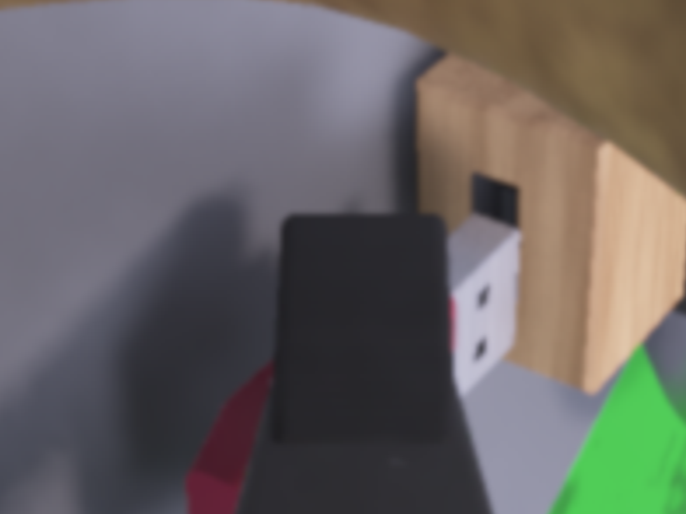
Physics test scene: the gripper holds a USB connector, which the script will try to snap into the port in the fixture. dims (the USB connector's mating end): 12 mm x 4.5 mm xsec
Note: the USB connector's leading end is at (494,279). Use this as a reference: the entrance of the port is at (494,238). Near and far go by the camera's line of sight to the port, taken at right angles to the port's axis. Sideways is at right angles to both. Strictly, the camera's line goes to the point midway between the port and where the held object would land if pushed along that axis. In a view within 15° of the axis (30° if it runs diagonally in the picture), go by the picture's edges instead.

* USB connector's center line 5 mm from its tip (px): (462,310)
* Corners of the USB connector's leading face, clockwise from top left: (473,211), (521,229), (514,344), (468,326)
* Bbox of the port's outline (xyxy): [470, 169, 520, 304]
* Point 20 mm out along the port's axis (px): (365,361)
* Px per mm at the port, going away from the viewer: 8.3
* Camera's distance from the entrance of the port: 17.7 cm
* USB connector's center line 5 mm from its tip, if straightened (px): (462,310)
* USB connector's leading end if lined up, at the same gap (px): (462,269)
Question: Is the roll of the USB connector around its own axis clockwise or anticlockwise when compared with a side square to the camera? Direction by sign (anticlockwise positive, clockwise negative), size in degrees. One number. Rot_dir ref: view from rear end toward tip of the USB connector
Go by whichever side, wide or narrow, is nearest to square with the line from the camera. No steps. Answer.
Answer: 33
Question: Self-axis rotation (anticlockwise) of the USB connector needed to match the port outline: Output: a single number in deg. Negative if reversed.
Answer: 1
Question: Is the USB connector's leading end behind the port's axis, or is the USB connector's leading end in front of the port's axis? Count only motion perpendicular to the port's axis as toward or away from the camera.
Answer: In front
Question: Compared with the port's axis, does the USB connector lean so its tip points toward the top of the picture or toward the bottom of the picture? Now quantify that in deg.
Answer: 0 deg
